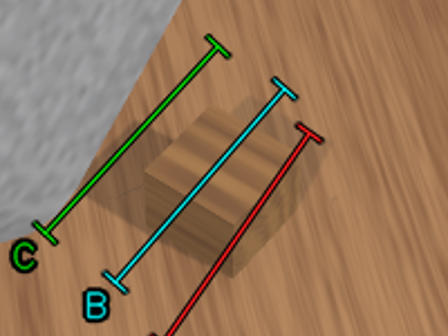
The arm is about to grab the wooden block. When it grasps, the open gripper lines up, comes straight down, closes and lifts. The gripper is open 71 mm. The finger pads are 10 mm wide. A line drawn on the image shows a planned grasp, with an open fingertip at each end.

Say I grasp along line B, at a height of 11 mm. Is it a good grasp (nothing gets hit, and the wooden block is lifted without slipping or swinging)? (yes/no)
yes
